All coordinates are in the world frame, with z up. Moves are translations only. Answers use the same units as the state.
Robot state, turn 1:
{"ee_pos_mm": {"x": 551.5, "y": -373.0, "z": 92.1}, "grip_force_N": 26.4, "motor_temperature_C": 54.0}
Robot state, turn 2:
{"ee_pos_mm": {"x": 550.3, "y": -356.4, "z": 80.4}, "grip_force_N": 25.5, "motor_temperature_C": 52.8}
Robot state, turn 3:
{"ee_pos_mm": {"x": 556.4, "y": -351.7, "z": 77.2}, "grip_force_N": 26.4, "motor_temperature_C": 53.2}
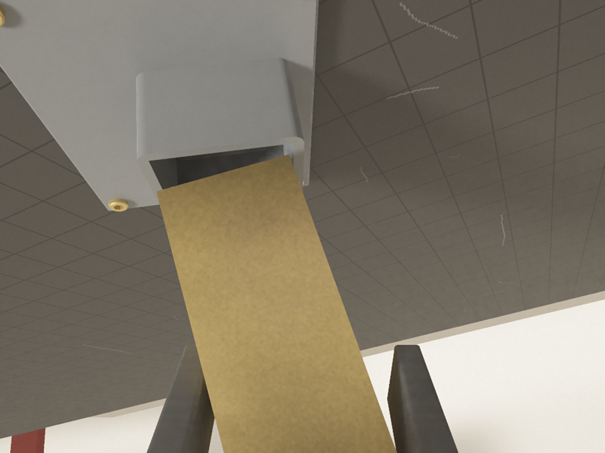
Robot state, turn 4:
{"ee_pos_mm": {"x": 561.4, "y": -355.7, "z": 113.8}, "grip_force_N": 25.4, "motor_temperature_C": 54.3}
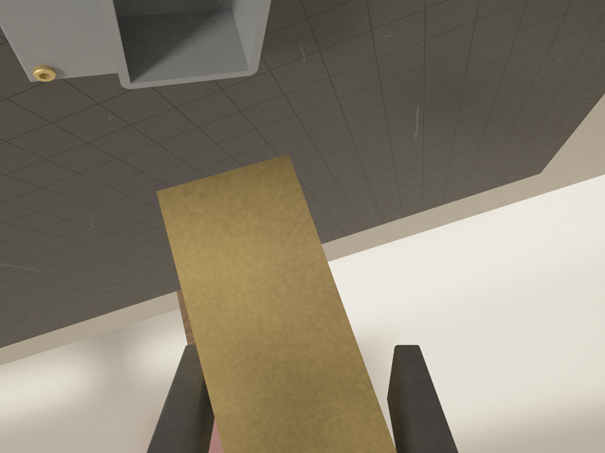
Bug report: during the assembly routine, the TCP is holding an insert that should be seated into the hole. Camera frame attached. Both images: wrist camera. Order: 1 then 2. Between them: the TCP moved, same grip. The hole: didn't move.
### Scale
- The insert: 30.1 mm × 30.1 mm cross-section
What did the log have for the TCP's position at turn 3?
{"x": 556.4, "y": -351.7, "z": 77.2}
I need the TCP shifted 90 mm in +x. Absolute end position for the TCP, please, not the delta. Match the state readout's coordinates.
{"x": 651.4, "y": -355.7, "z": 113.8}
